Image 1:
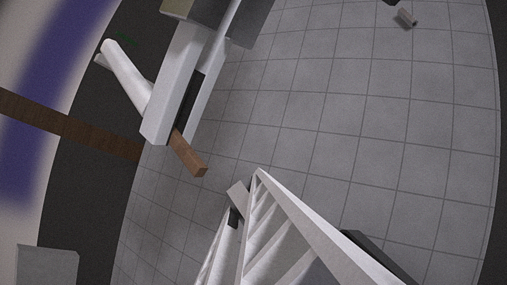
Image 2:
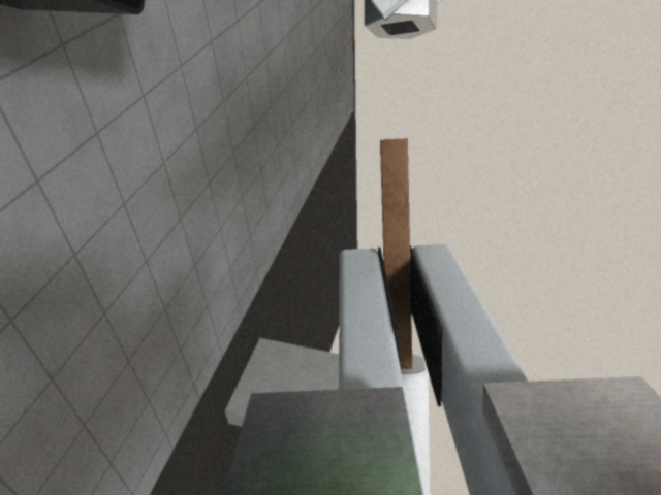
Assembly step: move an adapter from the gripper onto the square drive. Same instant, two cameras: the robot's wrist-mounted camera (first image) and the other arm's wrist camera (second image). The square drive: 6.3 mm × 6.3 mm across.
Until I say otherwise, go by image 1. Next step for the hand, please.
Swing the adapter's rear end 7° right, pivoting on its leading end. Twist it 18° counterclockwise, as seen from its rear end. Shift the adapter 8.6 mm left and 7.0 mm away from the camera. Then guide it straight on.
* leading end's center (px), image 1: [238, 188]
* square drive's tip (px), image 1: [201, 172]
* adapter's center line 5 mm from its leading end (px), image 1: [245, 197]
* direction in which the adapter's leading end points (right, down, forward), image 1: [-0.55, -0.71, 0.45]
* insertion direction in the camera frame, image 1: [-0.64, -0.63, 0.44]
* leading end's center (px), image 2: [400, 28]
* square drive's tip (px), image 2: [393, 139]
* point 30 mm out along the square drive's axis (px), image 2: [390, 2]
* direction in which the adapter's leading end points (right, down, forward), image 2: [-0.01, 1.00, 0.07]
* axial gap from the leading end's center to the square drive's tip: 21.9 mm
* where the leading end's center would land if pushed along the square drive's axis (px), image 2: [402, 137]
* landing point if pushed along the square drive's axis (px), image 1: [210, 155]

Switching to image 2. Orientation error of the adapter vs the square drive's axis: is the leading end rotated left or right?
left

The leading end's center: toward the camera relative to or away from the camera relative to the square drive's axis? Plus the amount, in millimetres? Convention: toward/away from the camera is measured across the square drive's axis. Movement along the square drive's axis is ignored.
toward, 10.9 mm

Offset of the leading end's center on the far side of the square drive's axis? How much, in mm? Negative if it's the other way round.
-10.9
